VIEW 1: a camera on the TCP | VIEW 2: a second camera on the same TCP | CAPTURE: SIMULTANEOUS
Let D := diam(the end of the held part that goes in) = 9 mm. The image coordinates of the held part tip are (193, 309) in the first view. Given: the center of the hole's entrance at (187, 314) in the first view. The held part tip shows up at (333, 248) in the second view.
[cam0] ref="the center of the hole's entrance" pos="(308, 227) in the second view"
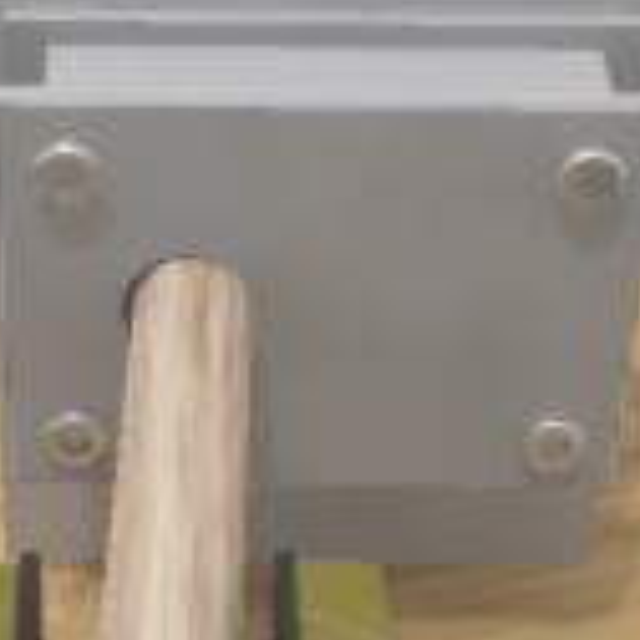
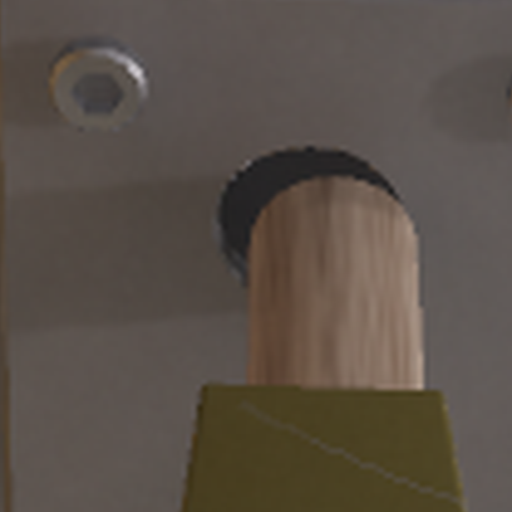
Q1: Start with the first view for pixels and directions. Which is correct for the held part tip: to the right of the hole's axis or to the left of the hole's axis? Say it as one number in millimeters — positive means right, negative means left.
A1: 0.4
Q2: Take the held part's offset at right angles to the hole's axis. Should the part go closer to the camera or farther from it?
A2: Farther
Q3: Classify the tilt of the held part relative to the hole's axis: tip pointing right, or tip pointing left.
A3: Right
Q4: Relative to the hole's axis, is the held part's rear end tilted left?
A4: Yes
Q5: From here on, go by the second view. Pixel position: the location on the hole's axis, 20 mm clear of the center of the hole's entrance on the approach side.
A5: (308, 446)
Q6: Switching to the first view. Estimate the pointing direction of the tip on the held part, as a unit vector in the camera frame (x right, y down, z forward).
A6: [0.05, -0.66, 0.75]
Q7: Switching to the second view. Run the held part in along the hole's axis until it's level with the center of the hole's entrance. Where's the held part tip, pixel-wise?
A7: (332, 235)
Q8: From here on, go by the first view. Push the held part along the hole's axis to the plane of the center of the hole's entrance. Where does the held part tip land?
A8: (193, 299)
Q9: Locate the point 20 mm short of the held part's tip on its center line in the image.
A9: (181, 467)
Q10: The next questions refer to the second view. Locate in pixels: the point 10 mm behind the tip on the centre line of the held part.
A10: (334, 349)
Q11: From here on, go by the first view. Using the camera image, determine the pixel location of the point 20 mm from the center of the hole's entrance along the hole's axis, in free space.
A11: (184, 471)
